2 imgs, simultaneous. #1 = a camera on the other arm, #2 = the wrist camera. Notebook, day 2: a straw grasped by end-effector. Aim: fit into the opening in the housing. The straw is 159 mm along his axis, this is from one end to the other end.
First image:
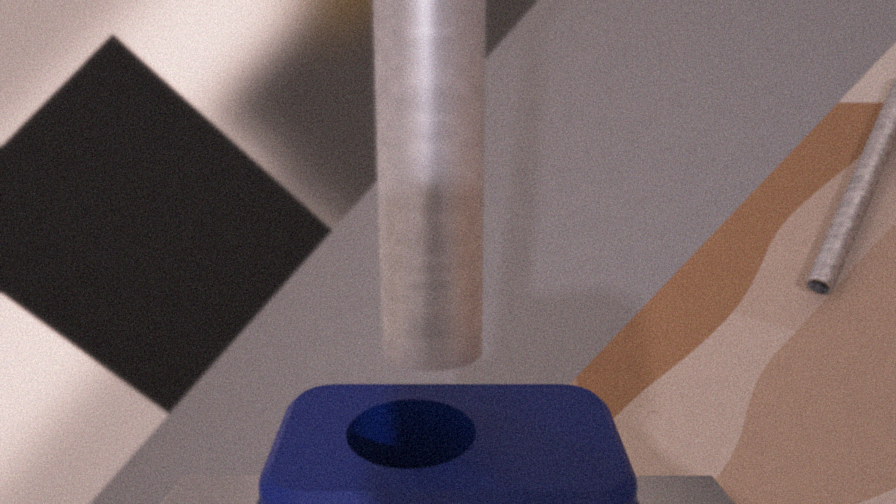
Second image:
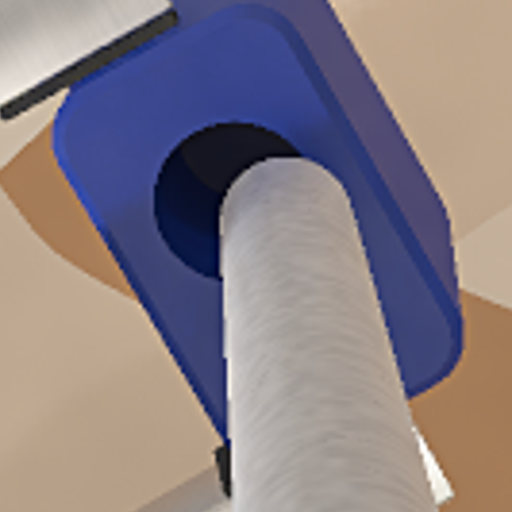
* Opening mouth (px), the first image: (411, 431)
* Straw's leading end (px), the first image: (432, 350)
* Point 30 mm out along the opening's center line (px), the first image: (405, 124)
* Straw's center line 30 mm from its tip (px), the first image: (429, 37)
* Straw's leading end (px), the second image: (286, 222)
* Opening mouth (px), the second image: (235, 202)
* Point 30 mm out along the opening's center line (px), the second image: (217, 298)
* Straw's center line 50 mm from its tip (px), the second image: (313, 385)
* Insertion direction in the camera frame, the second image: [-0.03, -0.19, 0.98]
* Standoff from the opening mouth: 0.70 cm
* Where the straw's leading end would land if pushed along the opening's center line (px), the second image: (288, 202)
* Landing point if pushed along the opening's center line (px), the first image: (432, 412)
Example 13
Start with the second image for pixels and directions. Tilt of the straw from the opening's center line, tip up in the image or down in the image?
Down
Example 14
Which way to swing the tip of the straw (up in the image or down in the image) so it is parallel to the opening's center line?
Up
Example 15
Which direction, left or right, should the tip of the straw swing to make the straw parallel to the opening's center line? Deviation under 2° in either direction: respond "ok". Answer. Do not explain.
Right
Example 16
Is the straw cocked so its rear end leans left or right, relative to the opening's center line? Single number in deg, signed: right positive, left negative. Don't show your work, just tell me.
+3
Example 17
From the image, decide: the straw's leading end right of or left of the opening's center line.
Right
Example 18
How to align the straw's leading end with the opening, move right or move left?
Left
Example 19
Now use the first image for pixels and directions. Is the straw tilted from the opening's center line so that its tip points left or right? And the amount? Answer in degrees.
0°
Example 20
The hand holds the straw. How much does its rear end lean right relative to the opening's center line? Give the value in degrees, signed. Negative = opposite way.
0
